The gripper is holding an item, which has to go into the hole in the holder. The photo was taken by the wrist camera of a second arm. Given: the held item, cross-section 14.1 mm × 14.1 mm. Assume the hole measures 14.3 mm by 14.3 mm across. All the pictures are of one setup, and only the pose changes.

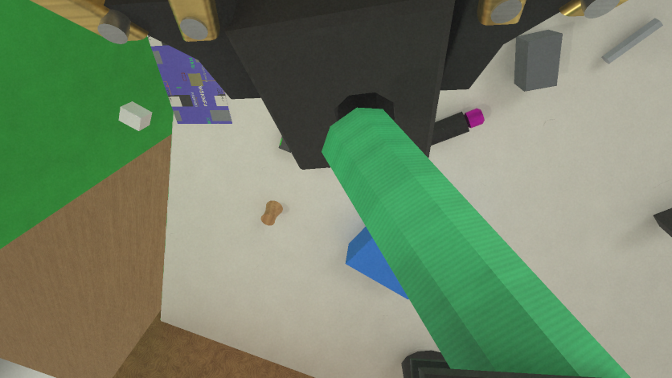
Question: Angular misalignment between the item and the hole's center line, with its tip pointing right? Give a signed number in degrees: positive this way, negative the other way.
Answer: -26

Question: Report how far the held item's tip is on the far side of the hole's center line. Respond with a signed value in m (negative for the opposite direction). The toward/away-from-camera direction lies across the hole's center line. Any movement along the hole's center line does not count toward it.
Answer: -0.0091

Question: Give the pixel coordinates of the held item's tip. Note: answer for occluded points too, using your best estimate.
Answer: (354, 136)

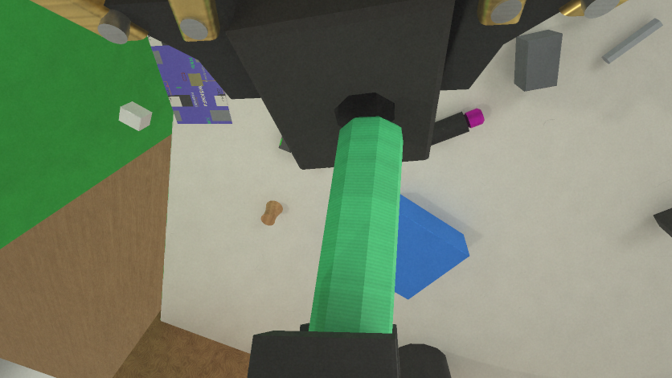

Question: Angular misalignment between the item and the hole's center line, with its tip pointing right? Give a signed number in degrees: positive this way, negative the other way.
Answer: 8

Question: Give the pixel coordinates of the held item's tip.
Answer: (371, 132)

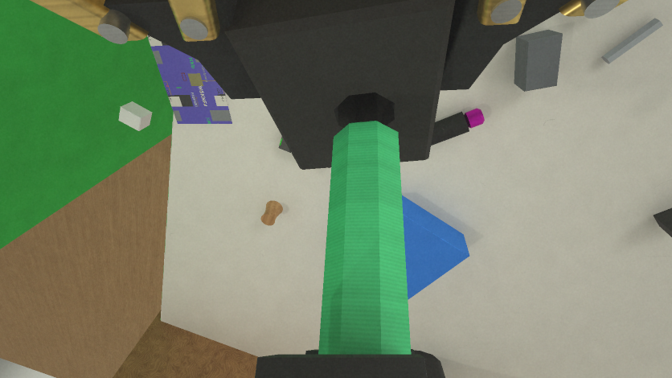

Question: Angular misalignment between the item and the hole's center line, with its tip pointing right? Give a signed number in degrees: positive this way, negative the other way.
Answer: 2

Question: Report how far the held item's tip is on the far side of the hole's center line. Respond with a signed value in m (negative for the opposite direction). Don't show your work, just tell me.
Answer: -0.0015

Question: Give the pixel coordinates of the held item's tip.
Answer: (366, 138)

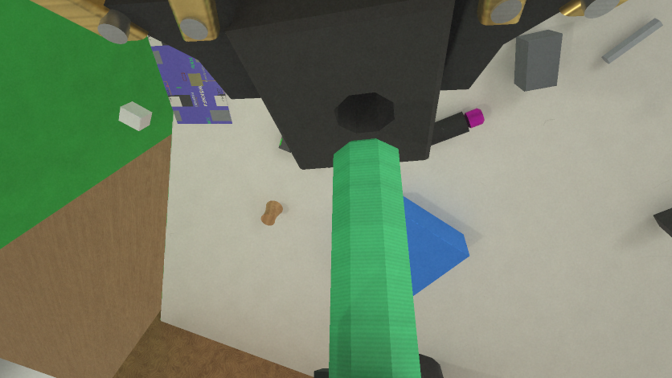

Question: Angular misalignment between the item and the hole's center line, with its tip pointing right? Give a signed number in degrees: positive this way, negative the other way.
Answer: 0

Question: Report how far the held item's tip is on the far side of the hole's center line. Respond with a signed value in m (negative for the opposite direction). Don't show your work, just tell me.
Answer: 0.0000

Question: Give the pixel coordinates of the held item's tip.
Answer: (366, 155)

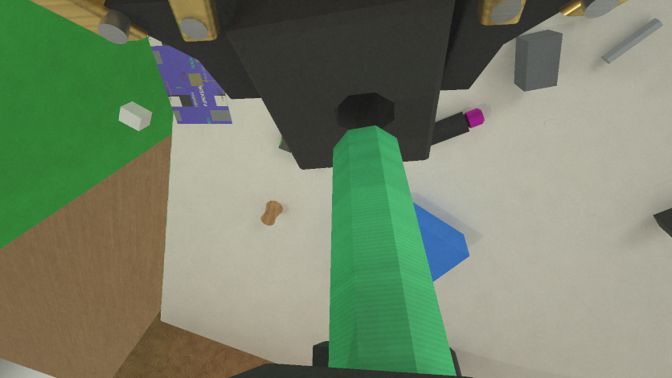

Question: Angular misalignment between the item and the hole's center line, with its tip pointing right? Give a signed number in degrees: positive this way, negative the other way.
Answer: -3

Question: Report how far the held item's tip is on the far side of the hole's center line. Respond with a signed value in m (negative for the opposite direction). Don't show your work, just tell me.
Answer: 0.0000

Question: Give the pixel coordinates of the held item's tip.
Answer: (365, 151)

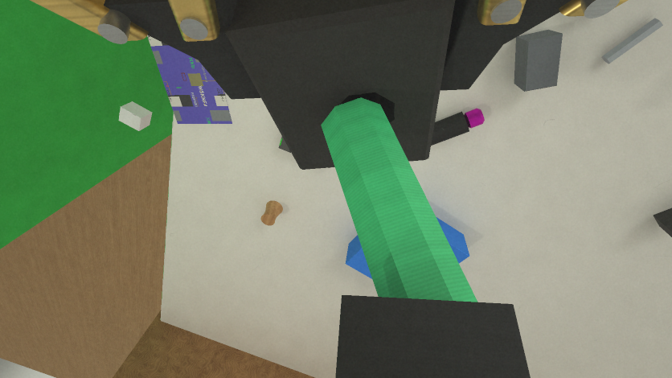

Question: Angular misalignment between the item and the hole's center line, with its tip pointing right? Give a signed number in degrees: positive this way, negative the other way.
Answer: -17

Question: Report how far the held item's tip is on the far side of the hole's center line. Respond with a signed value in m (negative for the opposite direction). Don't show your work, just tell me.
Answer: -0.0024

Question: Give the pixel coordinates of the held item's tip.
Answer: (350, 119)

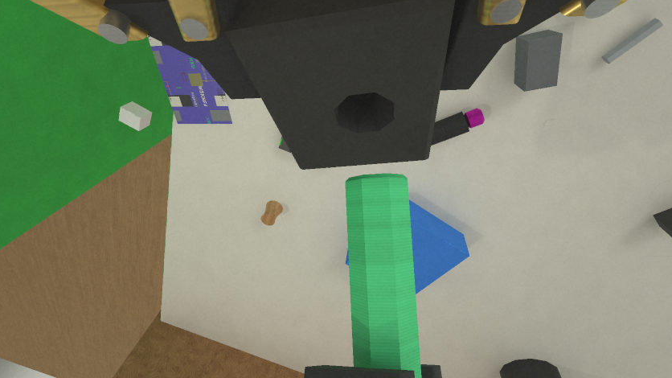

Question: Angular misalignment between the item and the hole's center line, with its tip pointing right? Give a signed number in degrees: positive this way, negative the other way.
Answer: -1

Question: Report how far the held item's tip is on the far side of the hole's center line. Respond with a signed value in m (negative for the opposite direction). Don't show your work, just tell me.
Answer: 0.0055

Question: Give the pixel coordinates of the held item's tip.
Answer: (375, 177)

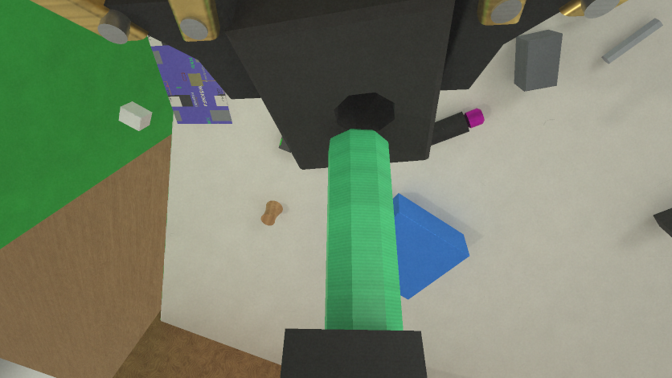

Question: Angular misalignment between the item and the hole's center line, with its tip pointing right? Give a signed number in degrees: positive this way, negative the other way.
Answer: 0

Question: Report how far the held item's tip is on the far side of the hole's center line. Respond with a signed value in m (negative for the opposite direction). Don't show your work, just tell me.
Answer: 0.0045

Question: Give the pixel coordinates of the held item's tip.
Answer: (357, 143)
